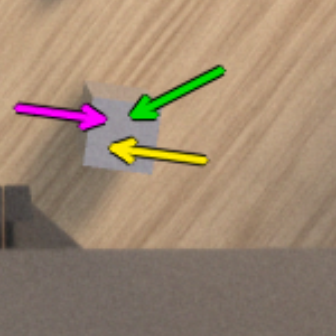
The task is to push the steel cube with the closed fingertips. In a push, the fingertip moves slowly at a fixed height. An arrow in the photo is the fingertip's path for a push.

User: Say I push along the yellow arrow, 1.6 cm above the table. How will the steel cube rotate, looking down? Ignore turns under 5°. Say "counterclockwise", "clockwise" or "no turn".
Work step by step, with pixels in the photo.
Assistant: The push goes from [203, 160] to [114, 148].
In the photo, it goes mostly left.
The center of mass is at [116, 125].
The push's line passes below the center of mass.
Pushing left, below the center of mass, turns it clockwise.
Answer: clockwise
